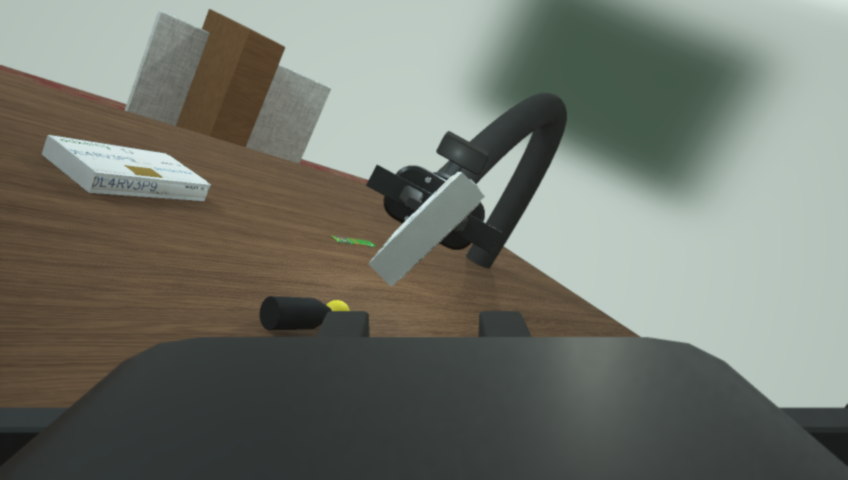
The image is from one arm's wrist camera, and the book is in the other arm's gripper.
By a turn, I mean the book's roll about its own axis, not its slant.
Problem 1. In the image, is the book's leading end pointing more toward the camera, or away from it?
toward

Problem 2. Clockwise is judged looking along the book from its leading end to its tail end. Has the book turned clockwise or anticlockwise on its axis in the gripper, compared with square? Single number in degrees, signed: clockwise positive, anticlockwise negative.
17

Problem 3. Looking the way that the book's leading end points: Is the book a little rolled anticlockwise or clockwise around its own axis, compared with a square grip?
anticlockwise

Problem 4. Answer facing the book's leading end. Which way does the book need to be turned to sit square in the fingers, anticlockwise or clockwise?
anticlockwise
